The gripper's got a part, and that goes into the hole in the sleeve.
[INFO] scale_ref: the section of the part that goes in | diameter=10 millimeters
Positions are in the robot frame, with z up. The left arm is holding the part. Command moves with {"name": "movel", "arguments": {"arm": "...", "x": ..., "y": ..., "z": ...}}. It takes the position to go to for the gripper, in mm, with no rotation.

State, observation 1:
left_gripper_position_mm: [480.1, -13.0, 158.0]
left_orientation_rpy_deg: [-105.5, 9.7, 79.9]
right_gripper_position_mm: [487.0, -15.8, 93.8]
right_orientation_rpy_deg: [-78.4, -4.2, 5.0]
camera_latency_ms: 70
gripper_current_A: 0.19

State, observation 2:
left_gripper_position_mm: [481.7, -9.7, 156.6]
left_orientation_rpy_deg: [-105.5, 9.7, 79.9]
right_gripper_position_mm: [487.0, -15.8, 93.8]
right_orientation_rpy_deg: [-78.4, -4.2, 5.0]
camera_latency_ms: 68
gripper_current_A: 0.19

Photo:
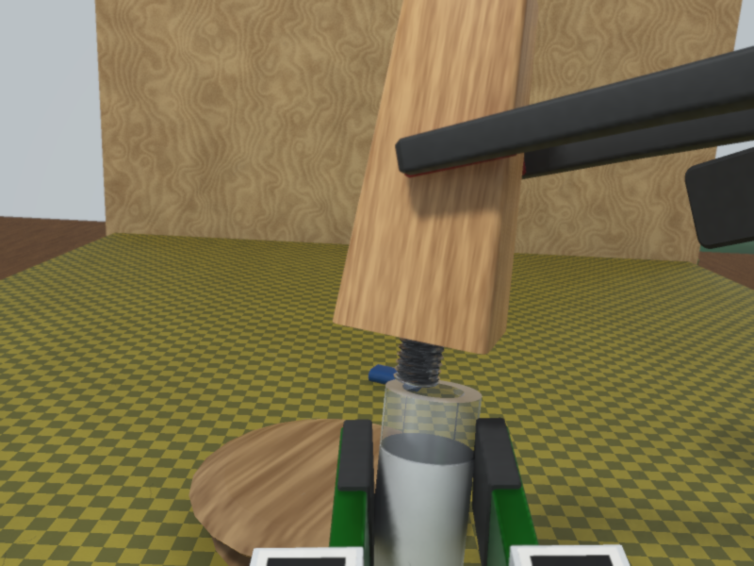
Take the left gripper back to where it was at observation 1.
{"name": "movel", "arguments": {"arm": "left", "x": 480.1, "y": -13.0, "z": 158.0}}
